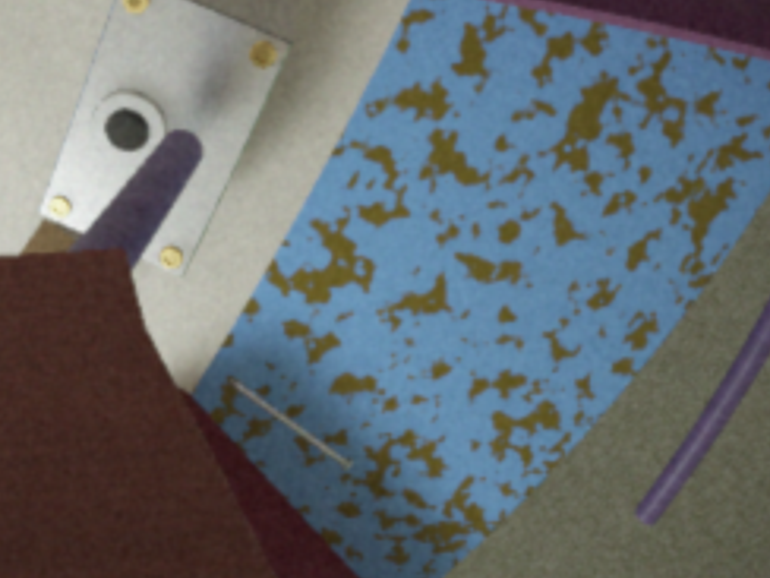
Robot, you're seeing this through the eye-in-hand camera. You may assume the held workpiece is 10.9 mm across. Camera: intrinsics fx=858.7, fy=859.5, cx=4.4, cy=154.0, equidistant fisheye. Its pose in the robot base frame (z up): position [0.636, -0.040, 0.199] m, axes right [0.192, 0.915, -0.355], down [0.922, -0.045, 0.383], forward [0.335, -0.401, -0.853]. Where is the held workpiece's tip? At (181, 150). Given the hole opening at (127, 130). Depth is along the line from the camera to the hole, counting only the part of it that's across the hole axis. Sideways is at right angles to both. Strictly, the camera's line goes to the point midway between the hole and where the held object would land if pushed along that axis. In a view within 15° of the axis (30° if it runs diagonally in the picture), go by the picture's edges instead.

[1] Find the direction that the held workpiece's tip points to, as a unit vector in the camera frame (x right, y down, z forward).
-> [0.38, -0.27, 0.89]
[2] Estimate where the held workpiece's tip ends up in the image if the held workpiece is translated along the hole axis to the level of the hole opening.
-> (187, 138)
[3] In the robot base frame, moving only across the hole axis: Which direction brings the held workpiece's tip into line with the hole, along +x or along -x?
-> -x
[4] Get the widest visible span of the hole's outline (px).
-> 47 px
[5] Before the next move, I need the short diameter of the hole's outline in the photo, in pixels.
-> 43 px
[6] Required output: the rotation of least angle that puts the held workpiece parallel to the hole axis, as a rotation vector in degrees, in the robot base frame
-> [0, 7, 0]
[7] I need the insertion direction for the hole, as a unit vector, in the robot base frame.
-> [0.00, 0.00, -1.00]
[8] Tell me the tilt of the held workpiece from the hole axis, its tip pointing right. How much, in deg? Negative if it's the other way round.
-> +4
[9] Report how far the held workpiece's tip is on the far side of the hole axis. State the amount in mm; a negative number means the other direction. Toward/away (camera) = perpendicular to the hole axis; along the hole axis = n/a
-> -6.0
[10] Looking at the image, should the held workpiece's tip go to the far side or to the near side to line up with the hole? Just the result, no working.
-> Far side
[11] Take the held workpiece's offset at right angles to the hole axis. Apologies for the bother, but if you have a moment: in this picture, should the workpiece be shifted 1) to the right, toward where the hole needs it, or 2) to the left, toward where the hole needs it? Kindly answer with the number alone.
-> 2
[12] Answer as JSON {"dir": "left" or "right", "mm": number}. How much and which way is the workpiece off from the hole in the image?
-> {"dir": "right", "mm": 14.3}
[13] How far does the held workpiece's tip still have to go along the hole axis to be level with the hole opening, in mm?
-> 8.1 mm
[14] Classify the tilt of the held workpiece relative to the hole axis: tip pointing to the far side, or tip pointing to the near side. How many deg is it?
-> Far side, 6°
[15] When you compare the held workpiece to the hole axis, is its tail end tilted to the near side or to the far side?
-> Near side
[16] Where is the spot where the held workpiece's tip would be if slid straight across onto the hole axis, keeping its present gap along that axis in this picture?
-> (119, 142)
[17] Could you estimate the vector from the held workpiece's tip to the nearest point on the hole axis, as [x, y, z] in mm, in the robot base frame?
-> [-3.1, -15.2, 0.0]
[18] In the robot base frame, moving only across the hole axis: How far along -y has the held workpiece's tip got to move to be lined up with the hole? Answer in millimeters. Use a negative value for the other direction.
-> +15.2
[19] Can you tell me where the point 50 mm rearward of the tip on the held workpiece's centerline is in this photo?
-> (130, 220)
